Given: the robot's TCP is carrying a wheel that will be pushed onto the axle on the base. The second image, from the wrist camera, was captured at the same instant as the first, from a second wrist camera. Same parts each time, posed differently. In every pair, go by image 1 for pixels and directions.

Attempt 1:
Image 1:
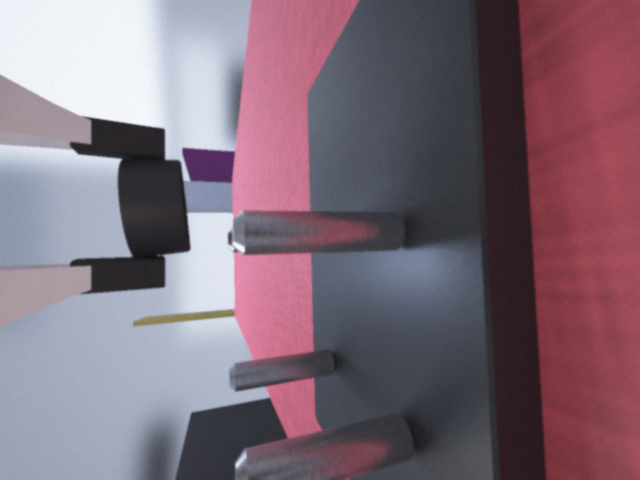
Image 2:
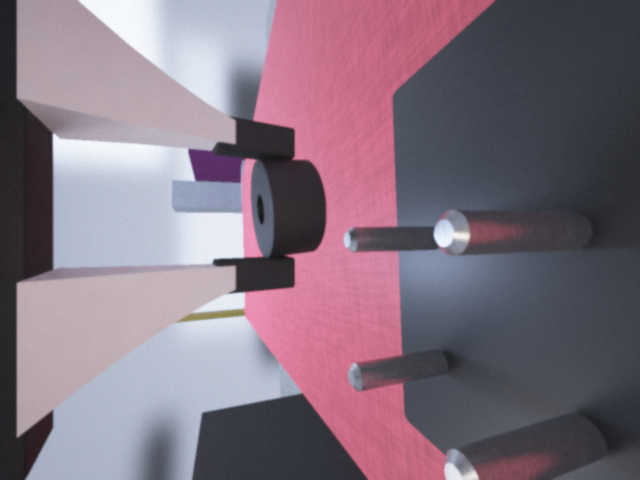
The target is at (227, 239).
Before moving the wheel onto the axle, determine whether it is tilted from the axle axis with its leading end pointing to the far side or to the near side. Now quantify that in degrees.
far side, 5°

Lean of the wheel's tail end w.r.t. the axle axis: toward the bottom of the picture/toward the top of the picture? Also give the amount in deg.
down, 5°

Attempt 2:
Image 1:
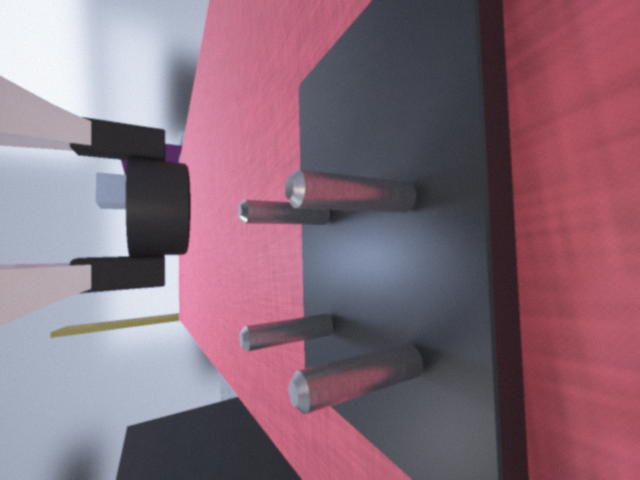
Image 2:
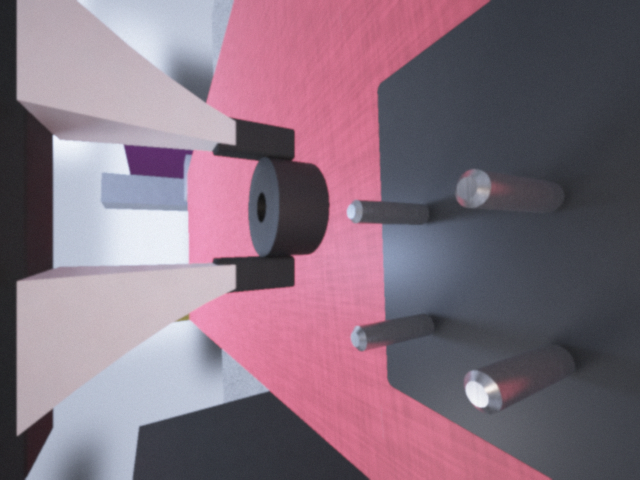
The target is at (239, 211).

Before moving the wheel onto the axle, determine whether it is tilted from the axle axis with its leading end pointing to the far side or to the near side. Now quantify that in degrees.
0°

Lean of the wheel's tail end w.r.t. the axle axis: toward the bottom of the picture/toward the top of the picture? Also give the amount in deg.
0°

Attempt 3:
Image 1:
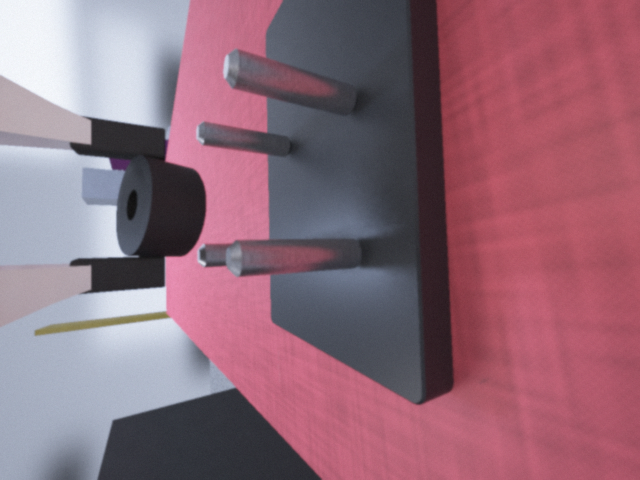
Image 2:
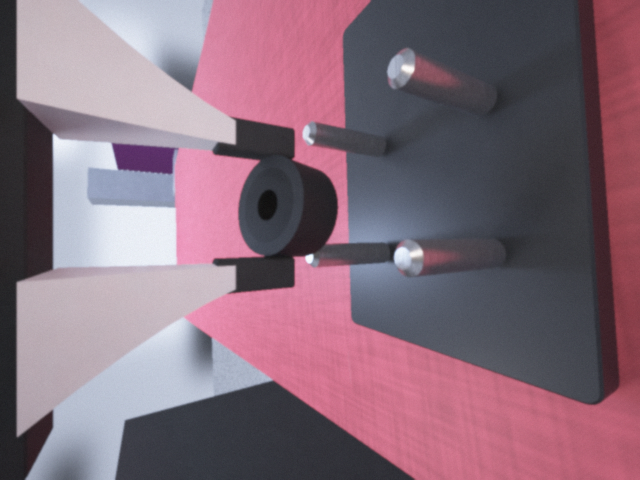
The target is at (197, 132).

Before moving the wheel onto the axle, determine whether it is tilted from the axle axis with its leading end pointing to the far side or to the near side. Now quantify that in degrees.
far side, 17°

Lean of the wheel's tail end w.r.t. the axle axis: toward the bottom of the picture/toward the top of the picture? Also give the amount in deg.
up, 8°

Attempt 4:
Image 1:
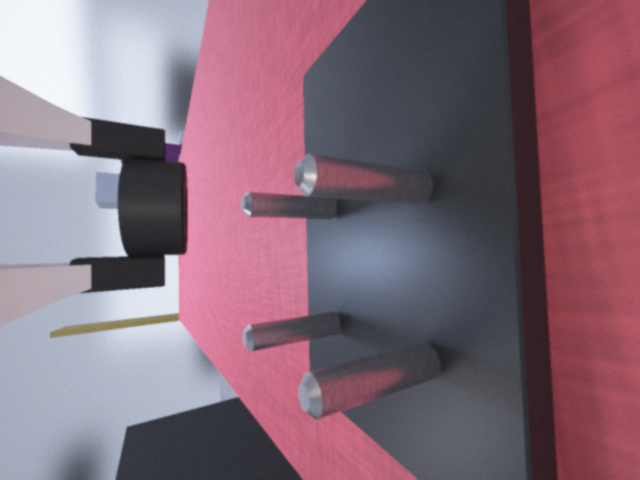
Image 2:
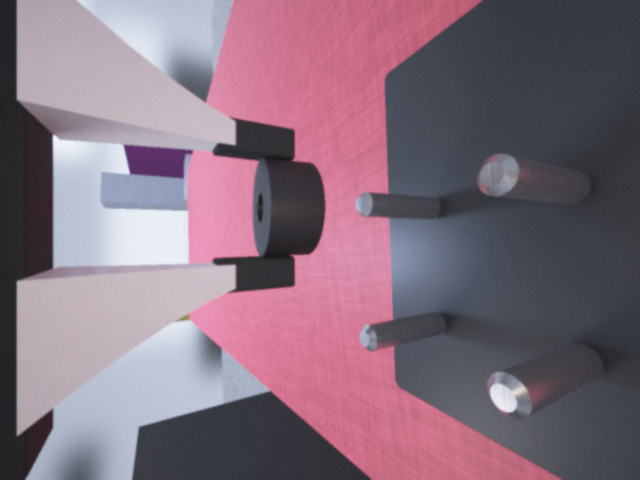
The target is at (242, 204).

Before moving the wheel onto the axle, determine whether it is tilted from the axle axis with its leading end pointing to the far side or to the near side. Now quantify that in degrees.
near side, 7°

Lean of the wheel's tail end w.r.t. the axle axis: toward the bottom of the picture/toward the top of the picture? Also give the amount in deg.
down, 1°

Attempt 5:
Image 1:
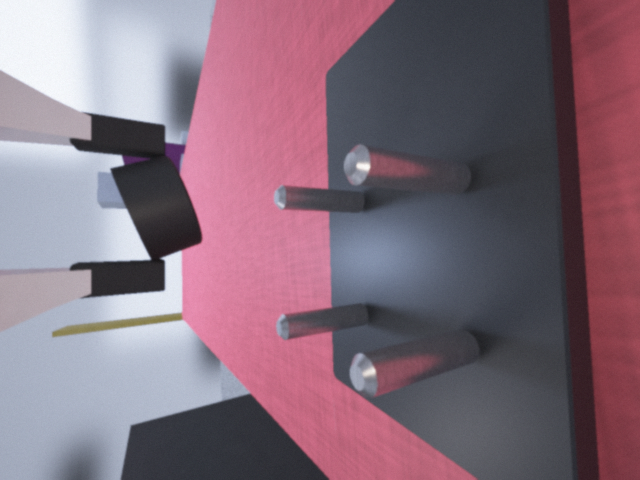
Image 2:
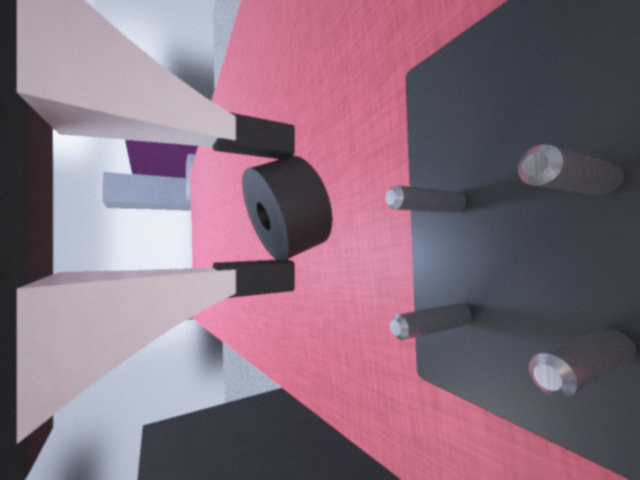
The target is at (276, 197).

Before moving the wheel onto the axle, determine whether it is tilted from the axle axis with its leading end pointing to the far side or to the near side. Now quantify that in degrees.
far side, 3°

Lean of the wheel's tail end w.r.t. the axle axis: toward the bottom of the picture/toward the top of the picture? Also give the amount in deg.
down, 21°

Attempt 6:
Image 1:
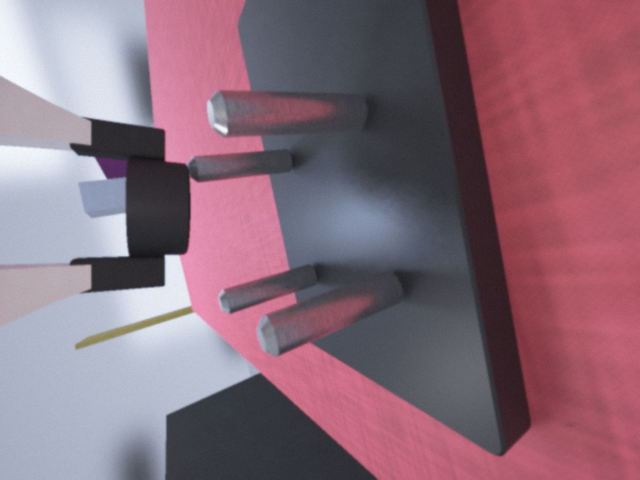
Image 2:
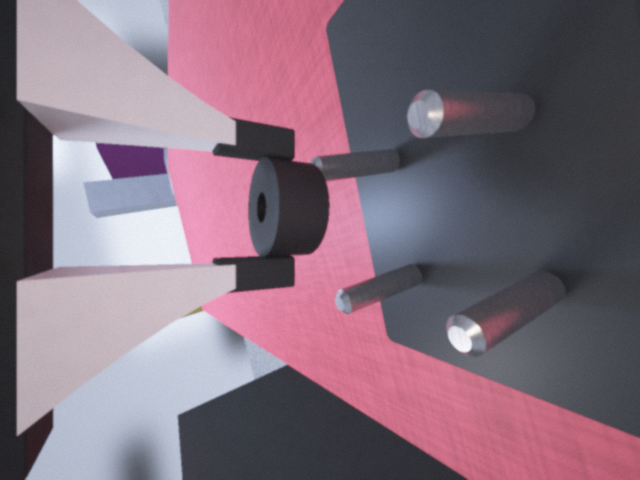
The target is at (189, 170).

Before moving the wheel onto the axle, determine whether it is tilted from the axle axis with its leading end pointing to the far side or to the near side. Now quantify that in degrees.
near side, 2°

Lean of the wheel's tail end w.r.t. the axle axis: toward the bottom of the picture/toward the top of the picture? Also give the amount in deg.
up, 12°
